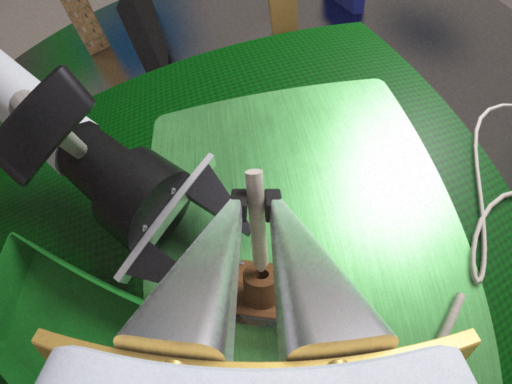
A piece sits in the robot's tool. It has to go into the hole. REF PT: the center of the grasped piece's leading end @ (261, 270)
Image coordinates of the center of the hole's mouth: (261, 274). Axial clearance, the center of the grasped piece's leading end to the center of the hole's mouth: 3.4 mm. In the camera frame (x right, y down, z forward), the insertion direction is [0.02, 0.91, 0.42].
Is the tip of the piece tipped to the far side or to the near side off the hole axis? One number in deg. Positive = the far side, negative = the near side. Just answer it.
-1
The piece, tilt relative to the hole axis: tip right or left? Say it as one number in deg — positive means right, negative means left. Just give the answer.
3
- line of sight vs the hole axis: 48°
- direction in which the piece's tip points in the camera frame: [0.07, 0.91, 0.41]
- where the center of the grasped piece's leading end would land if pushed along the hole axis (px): (261, 274)
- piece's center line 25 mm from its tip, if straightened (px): (260, 237)
